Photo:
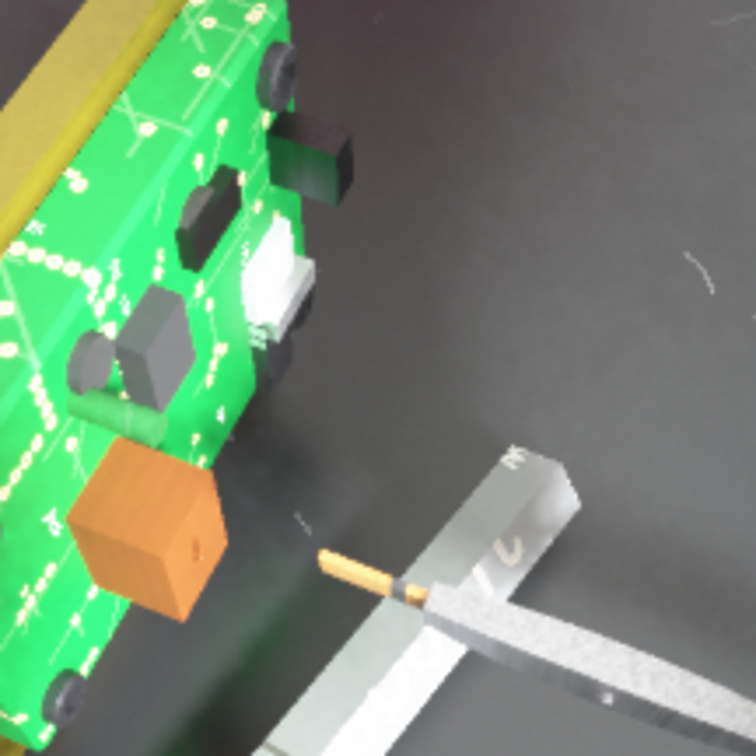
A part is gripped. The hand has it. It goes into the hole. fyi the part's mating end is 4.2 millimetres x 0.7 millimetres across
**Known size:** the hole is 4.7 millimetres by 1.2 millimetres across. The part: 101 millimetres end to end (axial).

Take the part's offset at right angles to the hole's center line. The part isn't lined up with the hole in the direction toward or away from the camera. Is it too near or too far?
Too near
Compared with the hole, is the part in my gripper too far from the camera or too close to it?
It's too close to the camera.
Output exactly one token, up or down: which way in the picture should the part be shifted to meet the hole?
down
